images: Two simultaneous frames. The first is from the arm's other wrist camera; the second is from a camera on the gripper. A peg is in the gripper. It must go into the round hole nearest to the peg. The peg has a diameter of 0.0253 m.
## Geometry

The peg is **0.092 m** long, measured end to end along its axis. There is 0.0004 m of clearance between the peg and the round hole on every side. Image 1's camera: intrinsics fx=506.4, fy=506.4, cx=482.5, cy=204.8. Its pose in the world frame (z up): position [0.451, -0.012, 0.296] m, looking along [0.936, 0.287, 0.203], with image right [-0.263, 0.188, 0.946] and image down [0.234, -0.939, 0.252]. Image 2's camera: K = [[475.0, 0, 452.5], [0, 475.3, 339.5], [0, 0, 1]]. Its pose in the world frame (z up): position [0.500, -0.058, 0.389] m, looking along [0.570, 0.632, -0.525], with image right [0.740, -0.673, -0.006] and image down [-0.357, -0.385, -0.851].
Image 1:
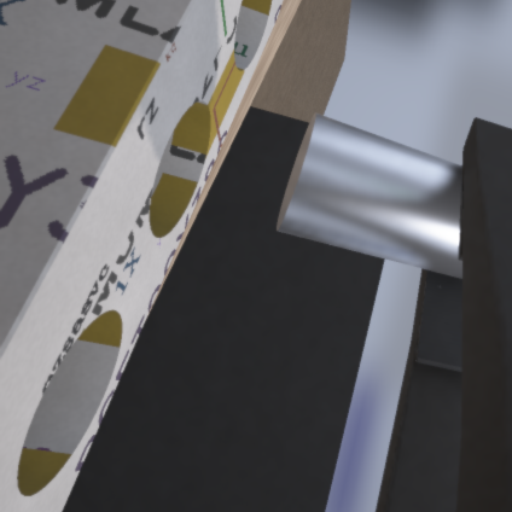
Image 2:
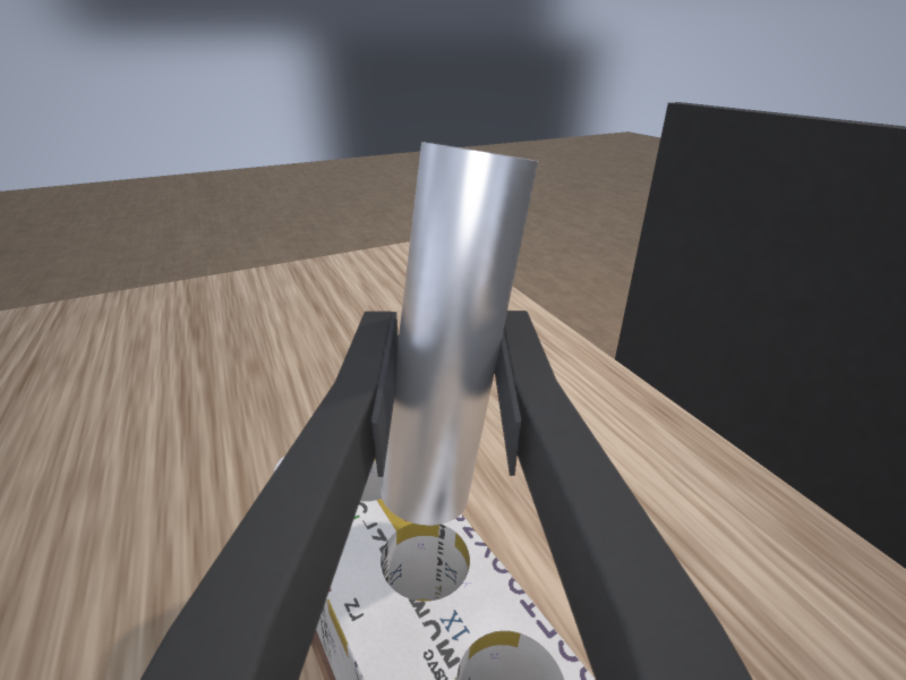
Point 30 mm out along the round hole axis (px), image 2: (428, 483)
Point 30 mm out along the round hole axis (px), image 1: (346, 214)

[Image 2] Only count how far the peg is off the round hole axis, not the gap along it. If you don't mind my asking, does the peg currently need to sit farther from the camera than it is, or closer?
closer
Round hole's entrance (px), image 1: (183, 169)
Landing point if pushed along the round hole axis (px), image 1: (201, 143)
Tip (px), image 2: (424, 492)
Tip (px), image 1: (295, 171)

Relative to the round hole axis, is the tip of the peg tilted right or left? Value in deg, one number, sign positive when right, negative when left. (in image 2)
-6

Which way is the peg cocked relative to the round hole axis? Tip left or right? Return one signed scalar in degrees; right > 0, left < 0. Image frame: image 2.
-6
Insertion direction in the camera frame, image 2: [-0.06, 0.87, 0.49]
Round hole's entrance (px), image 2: (425, 558)
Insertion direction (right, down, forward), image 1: [-0.92, -0.28, -0.27]
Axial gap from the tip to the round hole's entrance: 18.1 mm
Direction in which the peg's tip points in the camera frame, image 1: [-0.87, -0.29, -0.41]
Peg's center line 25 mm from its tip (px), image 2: (436, 418)
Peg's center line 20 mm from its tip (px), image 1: (387, 199)
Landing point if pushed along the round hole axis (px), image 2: (423, 534)

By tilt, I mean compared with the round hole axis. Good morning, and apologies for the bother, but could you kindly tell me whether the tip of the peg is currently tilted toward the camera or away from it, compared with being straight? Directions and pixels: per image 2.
Toward

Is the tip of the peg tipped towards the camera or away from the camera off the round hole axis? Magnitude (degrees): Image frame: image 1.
9° towards

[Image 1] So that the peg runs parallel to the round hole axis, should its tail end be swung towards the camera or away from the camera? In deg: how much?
9° towards

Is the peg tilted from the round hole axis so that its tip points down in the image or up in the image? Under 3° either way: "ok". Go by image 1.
ok
